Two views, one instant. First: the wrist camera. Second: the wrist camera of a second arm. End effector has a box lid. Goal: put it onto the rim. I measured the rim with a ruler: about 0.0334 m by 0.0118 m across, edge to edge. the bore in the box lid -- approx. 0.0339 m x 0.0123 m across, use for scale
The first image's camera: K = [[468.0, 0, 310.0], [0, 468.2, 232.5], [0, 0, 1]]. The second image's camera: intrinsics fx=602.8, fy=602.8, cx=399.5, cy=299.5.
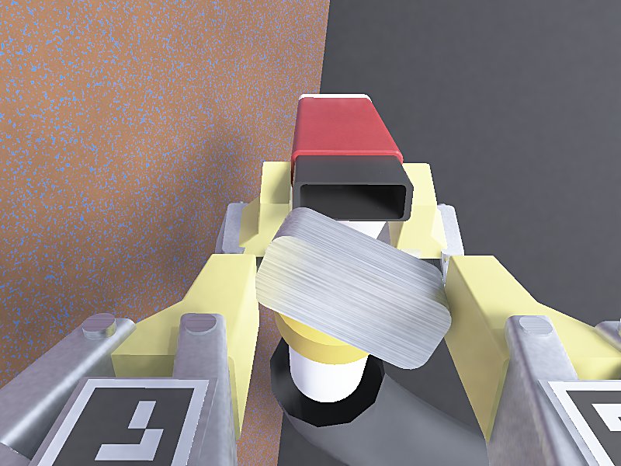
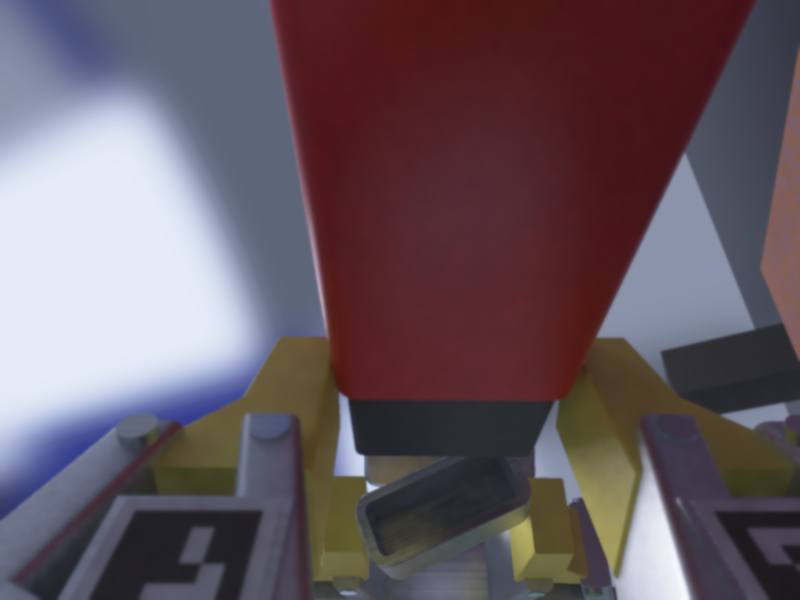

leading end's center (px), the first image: x=355, y=266
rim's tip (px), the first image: x=352, y=202
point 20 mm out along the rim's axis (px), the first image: x=358, y=234
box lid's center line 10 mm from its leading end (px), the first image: x=352, y=287
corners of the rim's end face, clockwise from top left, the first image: x=292, y=181, x=414, y=182, x=410, y=221, x=292, y=220
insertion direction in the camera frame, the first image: [0.00, -0.45, 0.89]
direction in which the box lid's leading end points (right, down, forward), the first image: [0.16, -0.38, 0.91]
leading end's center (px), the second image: x=441, y=499
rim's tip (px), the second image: x=442, y=427
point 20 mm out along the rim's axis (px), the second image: x=437, y=466
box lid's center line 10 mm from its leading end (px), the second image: x=446, y=510
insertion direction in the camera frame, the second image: [0.00, -0.60, -0.80]
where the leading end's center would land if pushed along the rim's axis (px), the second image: x=450, y=450
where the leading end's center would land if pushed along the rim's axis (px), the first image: x=347, y=217
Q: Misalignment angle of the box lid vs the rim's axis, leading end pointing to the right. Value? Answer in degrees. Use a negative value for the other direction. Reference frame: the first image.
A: 8
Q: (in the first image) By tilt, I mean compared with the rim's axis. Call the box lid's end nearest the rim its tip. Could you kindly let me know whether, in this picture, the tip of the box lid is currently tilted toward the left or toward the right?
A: The tip is tilted toward the right.
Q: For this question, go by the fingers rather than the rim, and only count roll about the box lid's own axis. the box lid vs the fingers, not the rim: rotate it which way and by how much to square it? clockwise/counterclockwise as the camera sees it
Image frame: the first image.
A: counterclockwise, 23°
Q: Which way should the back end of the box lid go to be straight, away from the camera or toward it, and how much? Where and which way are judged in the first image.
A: Away from the camera, 6 degrees.
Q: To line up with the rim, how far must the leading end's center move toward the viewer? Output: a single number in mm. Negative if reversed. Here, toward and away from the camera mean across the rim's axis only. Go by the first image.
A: 4.3
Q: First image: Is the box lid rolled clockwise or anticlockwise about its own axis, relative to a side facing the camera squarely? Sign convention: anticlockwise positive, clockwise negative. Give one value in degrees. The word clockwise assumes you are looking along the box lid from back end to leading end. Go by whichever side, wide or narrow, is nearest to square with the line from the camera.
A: -17
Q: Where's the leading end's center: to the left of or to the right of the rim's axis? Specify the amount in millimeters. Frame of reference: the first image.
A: 2.1 mm left
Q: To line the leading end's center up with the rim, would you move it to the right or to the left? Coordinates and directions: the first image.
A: right
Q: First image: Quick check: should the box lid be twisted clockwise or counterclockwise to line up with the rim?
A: counterclockwise
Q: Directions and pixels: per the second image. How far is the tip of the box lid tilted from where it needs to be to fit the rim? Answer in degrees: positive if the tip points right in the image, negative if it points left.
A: -8°
